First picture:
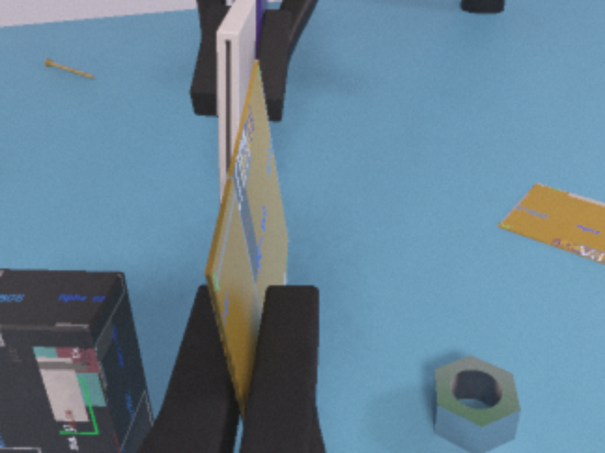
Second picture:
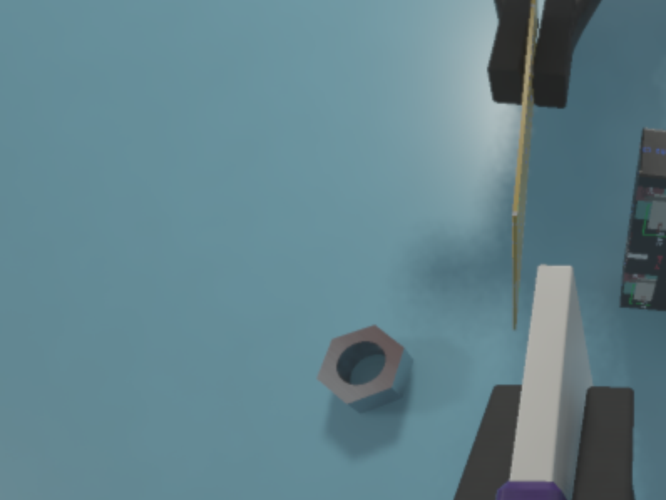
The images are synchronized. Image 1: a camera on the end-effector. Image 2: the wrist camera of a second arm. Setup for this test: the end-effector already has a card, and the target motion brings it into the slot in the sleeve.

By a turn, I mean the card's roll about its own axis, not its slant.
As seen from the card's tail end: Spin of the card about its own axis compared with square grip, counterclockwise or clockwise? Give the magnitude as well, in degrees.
6° counterclockwise

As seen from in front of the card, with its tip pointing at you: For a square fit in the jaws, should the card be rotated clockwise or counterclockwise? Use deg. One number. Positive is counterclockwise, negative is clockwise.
6

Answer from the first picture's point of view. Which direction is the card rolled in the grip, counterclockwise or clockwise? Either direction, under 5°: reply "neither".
counterclockwise

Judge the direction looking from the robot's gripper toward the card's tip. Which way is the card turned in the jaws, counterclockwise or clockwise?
counterclockwise
